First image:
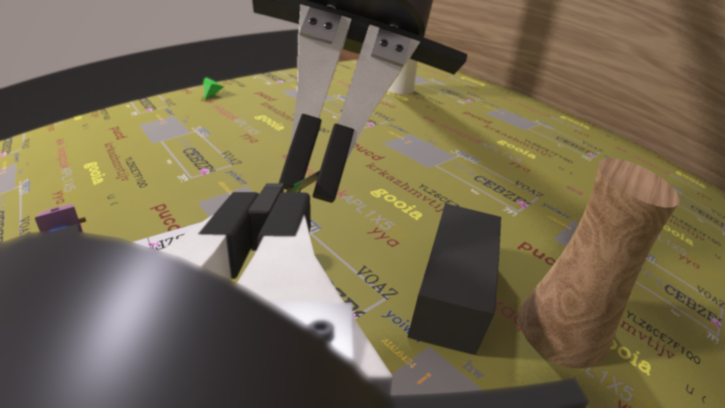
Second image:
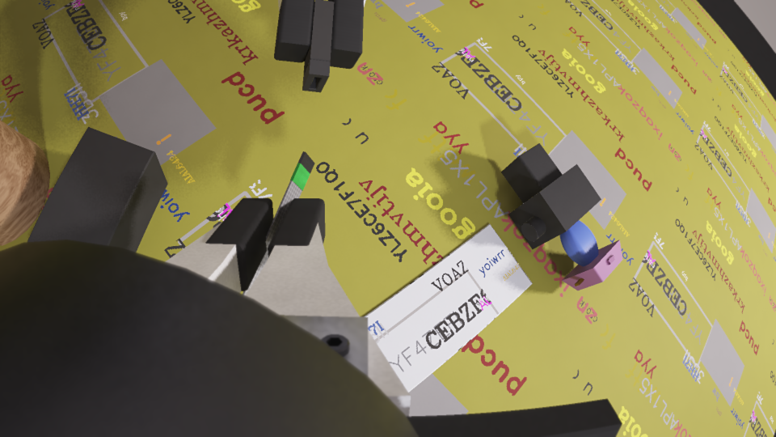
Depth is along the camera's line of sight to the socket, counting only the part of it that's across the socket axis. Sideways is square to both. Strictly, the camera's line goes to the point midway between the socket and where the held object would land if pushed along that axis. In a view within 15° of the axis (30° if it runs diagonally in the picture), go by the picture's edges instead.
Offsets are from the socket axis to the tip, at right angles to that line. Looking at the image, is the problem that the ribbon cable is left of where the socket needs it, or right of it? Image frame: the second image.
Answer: It's left of it.
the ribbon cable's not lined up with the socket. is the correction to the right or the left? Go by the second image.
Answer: to the right
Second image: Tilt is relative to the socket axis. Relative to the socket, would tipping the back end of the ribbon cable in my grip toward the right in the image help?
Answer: Yes
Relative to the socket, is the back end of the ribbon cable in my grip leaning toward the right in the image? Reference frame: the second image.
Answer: No
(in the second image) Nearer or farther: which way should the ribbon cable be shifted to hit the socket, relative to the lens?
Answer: Nearer
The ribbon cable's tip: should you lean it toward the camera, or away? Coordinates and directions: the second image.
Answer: toward
